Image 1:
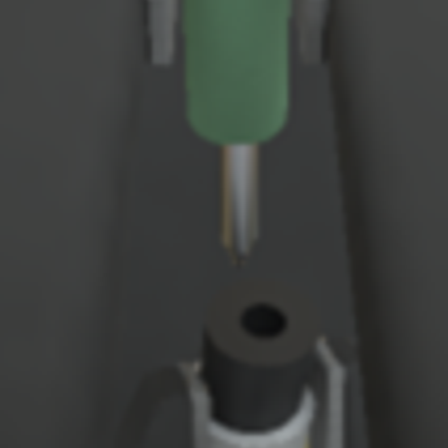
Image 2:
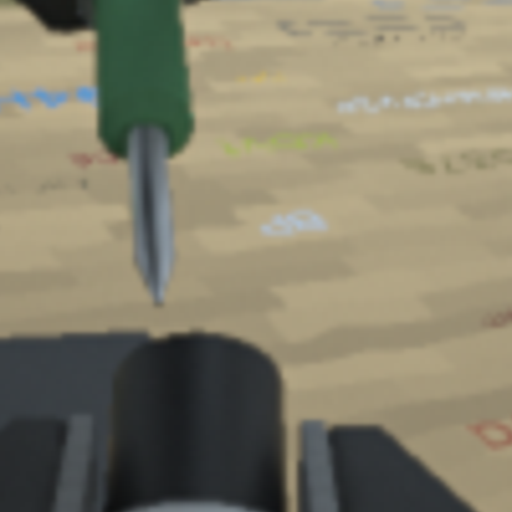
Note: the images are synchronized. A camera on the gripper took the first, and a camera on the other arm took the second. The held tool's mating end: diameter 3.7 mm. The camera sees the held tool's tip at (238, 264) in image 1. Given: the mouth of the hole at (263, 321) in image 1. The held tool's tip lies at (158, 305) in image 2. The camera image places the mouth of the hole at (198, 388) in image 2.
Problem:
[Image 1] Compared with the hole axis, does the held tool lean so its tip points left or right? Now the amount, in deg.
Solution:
5 degrees right
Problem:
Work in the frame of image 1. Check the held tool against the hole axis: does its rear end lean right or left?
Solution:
Left
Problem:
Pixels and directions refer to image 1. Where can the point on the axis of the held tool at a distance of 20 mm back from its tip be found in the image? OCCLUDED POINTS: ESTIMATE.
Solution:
(237, 143)
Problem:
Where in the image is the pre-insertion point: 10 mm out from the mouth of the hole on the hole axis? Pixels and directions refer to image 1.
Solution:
(272, 271)
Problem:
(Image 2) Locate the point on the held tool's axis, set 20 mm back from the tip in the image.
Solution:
(147, 156)
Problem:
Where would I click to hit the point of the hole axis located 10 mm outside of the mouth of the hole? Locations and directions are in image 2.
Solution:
(200, 296)
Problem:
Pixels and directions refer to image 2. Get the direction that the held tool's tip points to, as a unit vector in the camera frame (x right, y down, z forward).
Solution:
[0.08, 0.53, -0.84]
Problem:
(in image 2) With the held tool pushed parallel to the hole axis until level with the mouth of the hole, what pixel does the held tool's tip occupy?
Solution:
(153, 399)
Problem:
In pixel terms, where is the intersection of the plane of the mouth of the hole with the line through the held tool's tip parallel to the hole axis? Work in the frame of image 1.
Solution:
(230, 316)
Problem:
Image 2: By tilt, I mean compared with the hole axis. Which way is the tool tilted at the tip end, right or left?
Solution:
Right
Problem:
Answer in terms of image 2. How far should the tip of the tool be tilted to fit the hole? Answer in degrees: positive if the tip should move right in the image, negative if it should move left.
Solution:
-5°
